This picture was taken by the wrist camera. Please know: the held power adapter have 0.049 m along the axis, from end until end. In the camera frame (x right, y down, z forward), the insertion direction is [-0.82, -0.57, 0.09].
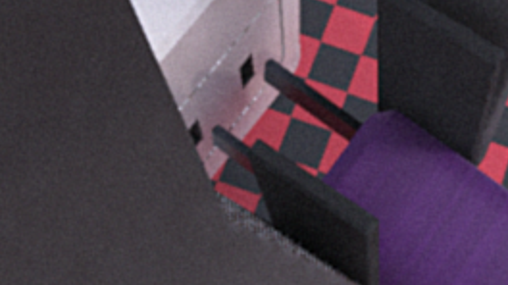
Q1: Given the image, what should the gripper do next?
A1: Tilt the held power adapter's tail end 6° toward the viewer, pivoting on its tip. Move the held power adapter 2.0 mm toward the bottom of the picture and 0.6 mm away from the viewer. Then push it straight in.

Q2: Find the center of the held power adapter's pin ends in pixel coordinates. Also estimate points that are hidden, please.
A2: (240, 100)

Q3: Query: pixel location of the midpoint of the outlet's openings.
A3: (221, 103)

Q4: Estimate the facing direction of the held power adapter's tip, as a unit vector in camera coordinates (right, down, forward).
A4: [-0.81, -0.58, -0.01]

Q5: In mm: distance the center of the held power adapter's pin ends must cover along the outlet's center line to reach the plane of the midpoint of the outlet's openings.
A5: 2.3 mm

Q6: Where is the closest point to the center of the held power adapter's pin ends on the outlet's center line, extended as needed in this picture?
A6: (233, 112)

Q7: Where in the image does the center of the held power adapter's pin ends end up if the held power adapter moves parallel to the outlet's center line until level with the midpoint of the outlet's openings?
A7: (227, 91)
